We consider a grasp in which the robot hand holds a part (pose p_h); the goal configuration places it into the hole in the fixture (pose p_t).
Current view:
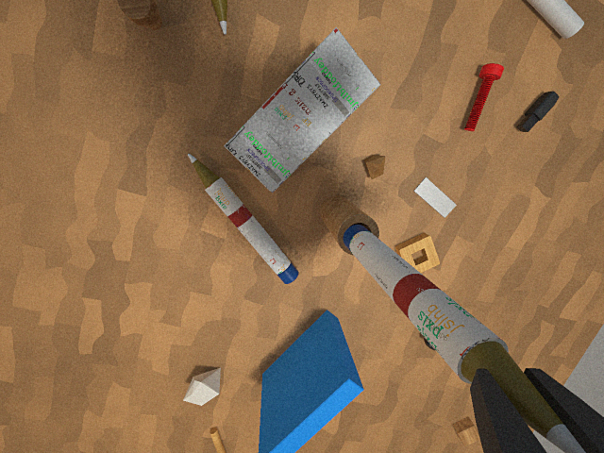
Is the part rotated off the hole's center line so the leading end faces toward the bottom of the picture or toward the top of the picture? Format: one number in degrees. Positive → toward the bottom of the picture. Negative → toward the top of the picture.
-2.6

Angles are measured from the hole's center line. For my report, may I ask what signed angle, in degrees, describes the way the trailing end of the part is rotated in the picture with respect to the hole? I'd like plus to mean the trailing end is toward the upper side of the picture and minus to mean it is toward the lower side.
-2.6°

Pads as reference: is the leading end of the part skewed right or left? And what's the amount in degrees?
Left, 10.1°

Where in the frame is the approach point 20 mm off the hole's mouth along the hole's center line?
(368, 246)

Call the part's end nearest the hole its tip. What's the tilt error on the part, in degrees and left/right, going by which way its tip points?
5.3° left

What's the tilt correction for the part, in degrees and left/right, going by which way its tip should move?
5.3° right

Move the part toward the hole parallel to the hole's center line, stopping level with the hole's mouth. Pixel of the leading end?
(354, 235)

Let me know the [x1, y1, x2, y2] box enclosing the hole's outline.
[345, 222, 371, 248]

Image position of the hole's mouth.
(358, 235)

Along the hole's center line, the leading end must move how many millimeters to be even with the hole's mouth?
1.8 mm

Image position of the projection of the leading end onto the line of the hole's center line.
(359, 236)

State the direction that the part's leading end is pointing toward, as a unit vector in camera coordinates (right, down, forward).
[-0.18, -0.31, 0.93]

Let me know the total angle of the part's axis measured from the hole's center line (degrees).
5.9°
